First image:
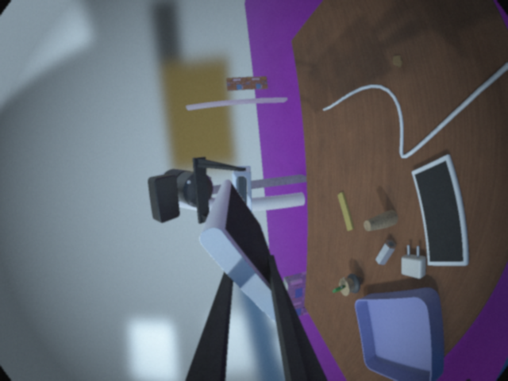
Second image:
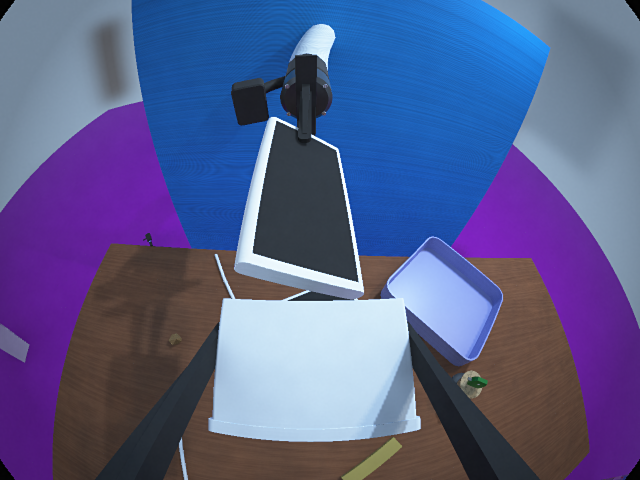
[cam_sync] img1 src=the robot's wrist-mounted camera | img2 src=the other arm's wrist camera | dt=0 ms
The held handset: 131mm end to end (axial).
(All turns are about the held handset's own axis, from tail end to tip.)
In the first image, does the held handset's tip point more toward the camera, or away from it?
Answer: Away
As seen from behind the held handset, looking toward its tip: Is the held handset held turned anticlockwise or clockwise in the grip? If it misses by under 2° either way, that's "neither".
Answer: Anticlockwise
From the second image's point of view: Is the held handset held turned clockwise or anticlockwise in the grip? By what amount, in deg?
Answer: Clockwise, 32°
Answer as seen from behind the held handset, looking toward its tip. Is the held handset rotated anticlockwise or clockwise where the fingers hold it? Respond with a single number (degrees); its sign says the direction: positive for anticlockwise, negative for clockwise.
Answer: 32
